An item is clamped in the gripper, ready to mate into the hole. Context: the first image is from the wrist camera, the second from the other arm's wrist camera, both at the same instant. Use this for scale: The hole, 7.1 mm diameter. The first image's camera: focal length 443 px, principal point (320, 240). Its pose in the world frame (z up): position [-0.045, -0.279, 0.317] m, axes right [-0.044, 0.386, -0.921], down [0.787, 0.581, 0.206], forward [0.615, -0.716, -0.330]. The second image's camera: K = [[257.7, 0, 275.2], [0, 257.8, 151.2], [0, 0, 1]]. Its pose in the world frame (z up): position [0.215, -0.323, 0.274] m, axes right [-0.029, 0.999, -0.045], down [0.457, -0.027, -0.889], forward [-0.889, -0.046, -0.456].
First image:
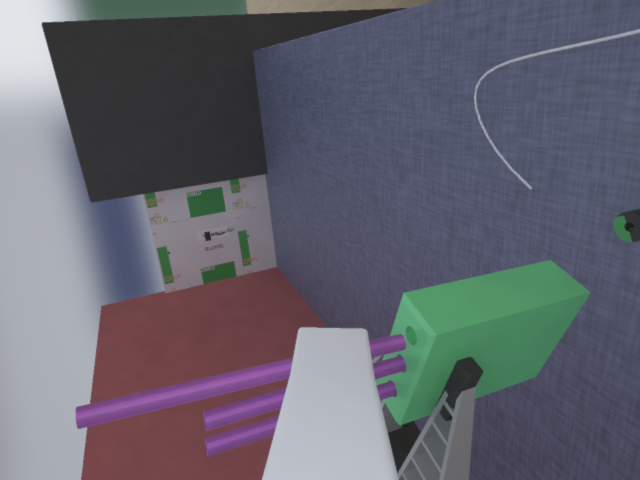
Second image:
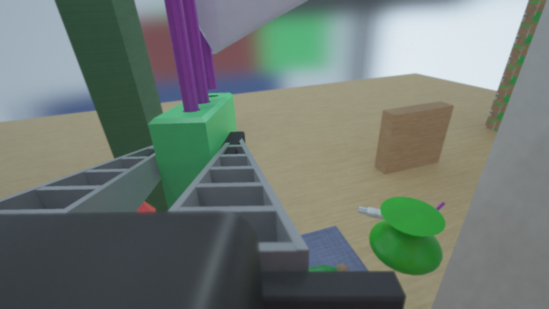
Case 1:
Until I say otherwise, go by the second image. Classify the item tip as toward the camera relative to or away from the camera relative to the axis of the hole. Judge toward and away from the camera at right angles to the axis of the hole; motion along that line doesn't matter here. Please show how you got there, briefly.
The second image: tip at (211, 88), hole at (211, 96)
The first image: tip at (401, 342), hole at (411, 335)
Let g be the gap along the axis, d the offset away from the second image's camera, and s the offset to the right in the second image
s ≈ 0.2 mm
In the second image it looks 3.7 mm out along the axis: 0.99 g + 0.16 d = 3.7
In the first image it looks 1.4 mm across the axis (down is positive): -0.77 d + 0.63 s = 1.4
Solving: g = 4.0 mm, d = -1.7 mm
Answer: toward
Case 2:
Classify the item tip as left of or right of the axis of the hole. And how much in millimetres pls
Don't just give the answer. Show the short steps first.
Tip at (211, 88), hole at (211, 96)
Gap along the axis ≈ 4.0 mm
Pushed straight in, it lands at (212, 96)
Its miss has a component of 0.3 px right
Scale that way ≈ 1.95 px/mm
Offset = 0.3 / 1.95 = 0.2 mm
Answer: right, 0.2 mm
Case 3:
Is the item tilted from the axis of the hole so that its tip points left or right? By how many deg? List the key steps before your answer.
Tip at (211, 88)
20 mm back along its center line: (204, 47)
If it were straight, that would be at (205, 46)
The difference has a component of 0.9 px left
At about 2.11 px/mm, that's 0.9 / 2.11 = 0.4 mm
Its tail end leans asin(0.4 / 20) = 1° that way, so its tip points right
Answer: right, 1°
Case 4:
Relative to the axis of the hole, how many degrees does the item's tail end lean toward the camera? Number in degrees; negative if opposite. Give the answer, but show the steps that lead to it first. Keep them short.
If it were straight, the item would be seen about 82° from end-on
It's seen about 83° from end-on
Its tail end leans 83 - 82 = 1° away from the camera, so its tip points toward the camera
Answer: -1
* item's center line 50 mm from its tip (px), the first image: (269, 372)
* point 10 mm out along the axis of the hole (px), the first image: (387, 341)
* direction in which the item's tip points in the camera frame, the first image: [0.92, -0.11, 0.37]
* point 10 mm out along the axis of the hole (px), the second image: (209, 76)
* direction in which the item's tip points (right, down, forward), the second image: [0.07, 0.93, 0.37]
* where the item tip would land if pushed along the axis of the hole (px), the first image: (410, 339)
